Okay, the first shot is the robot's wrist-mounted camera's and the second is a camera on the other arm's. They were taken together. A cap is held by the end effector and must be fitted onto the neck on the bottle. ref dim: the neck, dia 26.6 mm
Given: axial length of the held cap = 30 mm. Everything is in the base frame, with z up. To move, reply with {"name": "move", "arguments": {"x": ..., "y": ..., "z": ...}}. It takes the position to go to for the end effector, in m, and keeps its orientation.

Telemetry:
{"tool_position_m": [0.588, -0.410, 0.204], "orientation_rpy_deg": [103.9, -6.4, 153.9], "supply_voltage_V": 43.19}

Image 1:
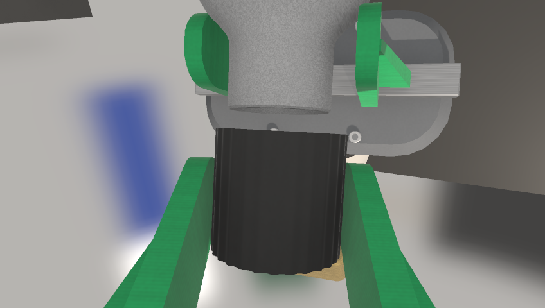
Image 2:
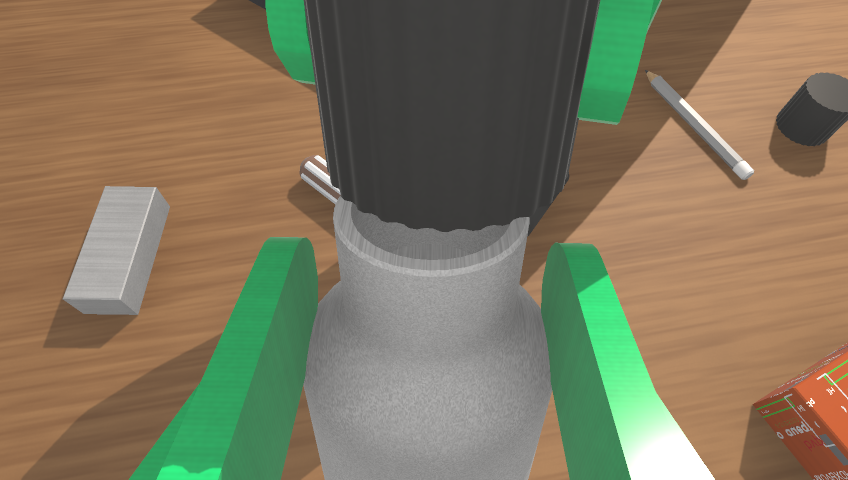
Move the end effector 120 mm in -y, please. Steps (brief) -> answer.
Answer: Now at [0.588, -0.410, 0.204]
Move by [0.000, -0.120, 0.000]
x: 0.588 + 0.000 = 0.588
y: -0.410 - 0.120 = -0.530
z: 0.204 + 0.000 = 0.204
Answer: {"name": "move", "arguments": {"x": 0.588, "y": -0.530, "z": 0.204}}
